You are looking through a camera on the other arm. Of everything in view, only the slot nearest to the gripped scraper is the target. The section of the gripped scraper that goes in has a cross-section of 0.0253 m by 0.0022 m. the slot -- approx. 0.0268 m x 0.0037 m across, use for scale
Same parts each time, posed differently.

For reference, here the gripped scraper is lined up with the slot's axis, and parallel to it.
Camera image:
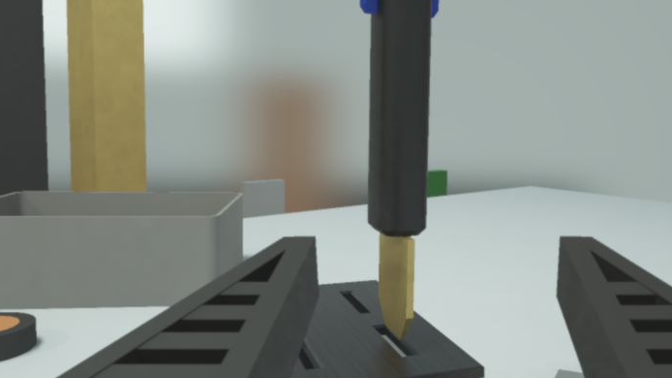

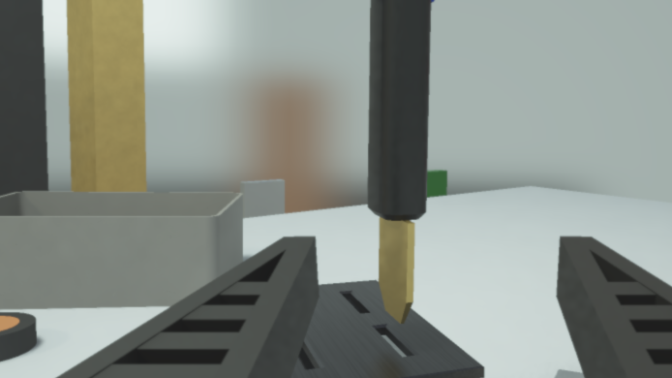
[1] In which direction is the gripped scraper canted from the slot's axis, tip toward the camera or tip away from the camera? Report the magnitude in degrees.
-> 0.0°
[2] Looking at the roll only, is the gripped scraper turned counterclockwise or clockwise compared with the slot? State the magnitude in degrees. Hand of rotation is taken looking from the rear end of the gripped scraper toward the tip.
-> 0.0°
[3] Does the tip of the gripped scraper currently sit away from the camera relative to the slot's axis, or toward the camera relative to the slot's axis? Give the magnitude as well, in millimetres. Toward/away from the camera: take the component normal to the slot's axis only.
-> 0 mm

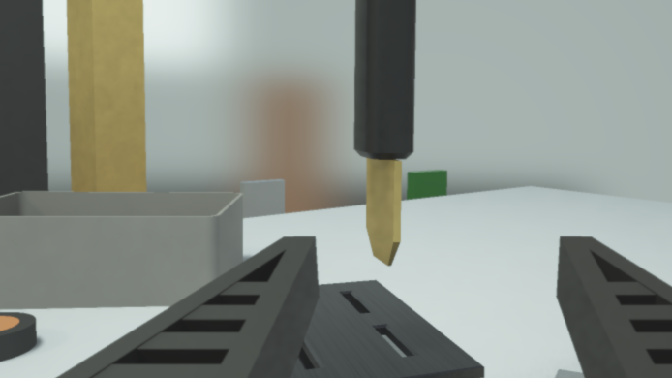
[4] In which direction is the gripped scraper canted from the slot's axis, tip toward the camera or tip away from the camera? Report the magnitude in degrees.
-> away, 0.1°
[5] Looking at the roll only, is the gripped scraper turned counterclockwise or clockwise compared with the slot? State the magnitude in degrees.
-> counterclockwise, 0.2°
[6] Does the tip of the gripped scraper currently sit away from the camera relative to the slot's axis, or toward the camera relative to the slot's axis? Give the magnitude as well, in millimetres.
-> toward, 1 mm
